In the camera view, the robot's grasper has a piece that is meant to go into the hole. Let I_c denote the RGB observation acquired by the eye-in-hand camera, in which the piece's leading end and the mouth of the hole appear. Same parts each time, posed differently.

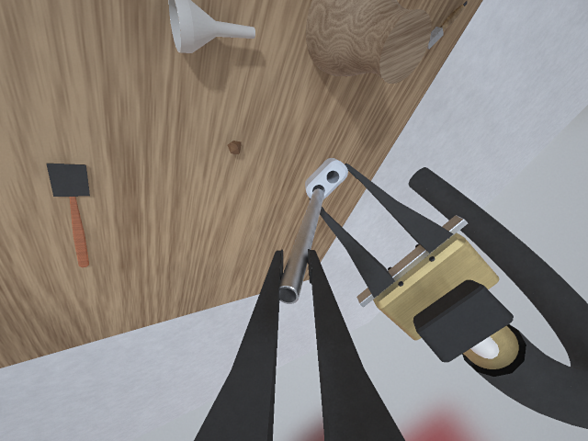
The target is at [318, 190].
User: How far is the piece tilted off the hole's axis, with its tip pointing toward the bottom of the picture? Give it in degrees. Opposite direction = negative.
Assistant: -8

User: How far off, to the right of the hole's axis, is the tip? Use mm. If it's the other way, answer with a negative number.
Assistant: -1

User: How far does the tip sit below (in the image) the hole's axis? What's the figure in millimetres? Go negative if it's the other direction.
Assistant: 0

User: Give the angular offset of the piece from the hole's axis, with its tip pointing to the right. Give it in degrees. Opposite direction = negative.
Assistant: 11

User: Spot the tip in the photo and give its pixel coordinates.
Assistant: [318, 194]

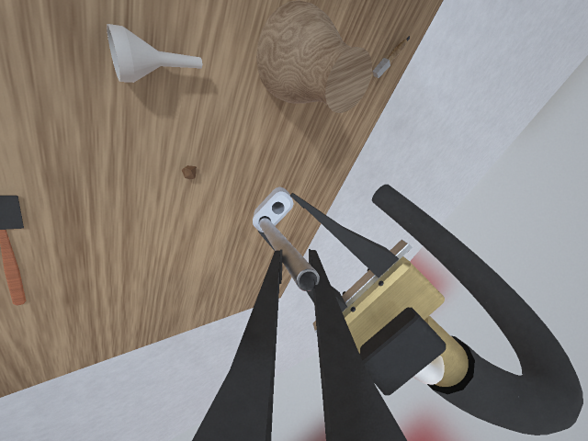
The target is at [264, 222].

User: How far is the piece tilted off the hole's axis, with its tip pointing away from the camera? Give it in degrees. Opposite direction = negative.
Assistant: 5

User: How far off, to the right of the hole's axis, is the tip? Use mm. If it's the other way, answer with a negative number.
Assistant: 0

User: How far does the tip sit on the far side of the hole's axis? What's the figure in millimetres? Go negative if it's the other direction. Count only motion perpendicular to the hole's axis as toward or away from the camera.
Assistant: 0

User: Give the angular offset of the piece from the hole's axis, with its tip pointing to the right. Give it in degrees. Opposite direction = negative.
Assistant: -9

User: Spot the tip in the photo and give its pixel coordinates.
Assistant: [264, 223]

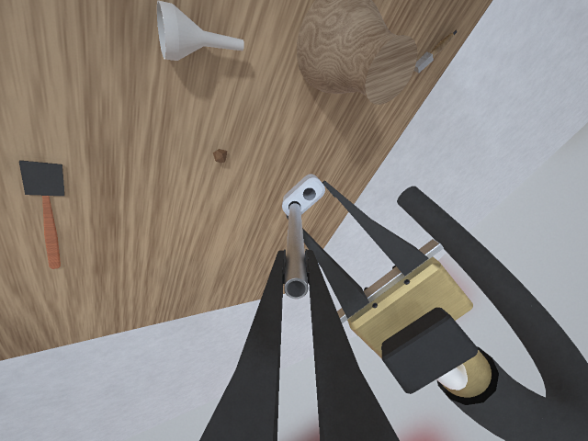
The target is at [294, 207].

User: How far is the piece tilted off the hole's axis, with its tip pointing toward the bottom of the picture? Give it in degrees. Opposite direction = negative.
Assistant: -2

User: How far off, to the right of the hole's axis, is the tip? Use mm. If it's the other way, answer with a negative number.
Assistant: 0

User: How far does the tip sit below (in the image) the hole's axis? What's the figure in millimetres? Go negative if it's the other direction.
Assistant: 0

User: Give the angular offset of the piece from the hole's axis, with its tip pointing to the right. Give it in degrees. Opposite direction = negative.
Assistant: 0

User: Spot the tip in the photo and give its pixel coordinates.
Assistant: [294, 208]

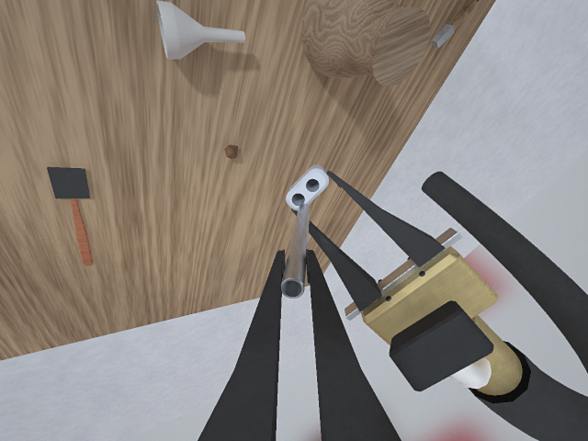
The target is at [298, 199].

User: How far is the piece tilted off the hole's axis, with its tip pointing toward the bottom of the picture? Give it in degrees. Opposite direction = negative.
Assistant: 0

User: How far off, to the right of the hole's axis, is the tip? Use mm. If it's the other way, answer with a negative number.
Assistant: 5

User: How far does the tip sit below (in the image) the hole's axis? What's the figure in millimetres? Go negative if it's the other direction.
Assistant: 7

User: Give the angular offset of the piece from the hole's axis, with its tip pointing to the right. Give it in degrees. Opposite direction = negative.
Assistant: 0

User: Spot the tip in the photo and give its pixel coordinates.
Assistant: [304, 209]

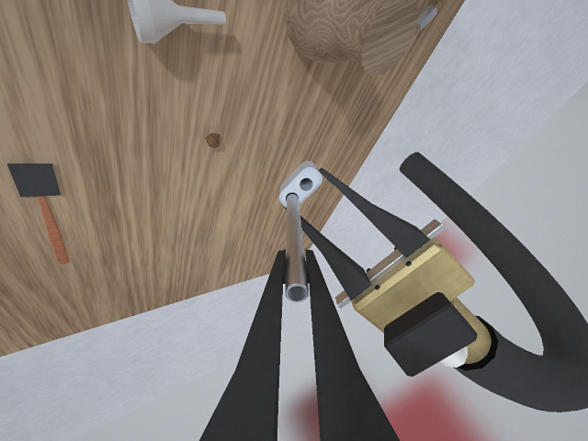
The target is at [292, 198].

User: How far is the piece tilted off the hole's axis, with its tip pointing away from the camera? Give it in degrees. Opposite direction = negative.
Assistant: 0

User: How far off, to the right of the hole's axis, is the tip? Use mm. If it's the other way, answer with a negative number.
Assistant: 0

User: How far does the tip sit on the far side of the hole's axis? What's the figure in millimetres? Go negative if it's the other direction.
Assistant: 0

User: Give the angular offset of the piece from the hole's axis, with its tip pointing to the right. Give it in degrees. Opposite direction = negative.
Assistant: 0

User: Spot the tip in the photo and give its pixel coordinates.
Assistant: [292, 199]

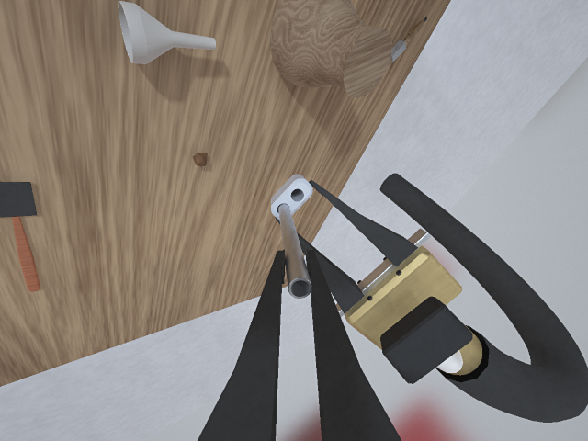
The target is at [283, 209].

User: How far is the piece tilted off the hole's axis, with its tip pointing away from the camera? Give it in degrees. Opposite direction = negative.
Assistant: 0

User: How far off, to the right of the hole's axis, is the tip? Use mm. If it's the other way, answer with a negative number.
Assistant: 0

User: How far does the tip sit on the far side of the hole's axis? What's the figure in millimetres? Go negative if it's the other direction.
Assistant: 0

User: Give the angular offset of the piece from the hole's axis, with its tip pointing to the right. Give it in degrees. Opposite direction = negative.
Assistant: 0

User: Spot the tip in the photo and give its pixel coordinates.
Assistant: [284, 209]

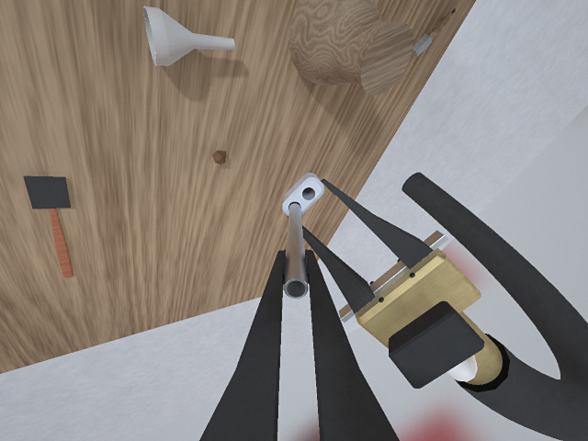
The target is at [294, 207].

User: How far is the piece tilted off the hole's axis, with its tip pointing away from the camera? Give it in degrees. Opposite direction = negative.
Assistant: 0

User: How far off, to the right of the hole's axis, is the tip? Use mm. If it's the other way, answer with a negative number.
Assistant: 0

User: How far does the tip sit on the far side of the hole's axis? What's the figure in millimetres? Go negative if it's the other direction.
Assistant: 0

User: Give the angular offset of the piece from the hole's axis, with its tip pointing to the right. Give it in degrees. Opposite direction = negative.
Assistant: 0

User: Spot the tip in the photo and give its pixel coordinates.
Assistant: [294, 208]
